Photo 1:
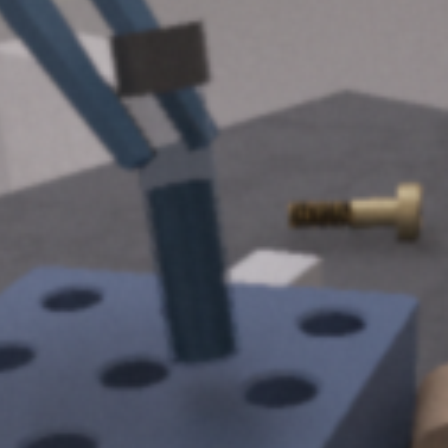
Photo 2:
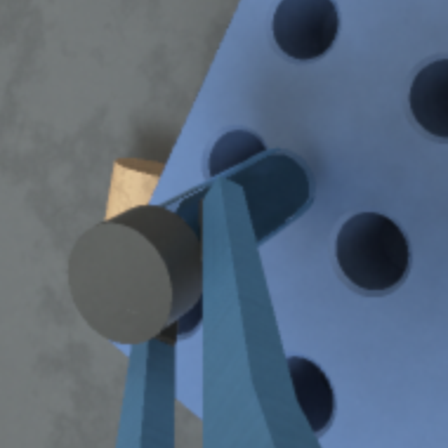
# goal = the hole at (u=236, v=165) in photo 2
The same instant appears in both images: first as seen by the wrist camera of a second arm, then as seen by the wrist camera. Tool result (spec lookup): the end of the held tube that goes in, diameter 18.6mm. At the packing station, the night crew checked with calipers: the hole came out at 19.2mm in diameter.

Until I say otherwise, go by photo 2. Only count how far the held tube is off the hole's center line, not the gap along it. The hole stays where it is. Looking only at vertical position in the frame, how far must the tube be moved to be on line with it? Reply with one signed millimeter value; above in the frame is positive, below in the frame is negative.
+5.8 mm
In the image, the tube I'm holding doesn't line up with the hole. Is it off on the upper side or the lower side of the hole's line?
lower
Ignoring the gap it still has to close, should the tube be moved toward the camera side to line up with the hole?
No
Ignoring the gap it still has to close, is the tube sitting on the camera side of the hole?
Yes
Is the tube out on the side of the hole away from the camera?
No
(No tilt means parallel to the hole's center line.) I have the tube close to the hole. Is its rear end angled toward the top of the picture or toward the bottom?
Bottom
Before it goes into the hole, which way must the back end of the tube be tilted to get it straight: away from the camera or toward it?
The back end must be tilted 2° away from the camera.
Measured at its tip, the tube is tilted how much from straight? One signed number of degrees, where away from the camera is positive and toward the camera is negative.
+2°
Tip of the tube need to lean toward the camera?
Yes
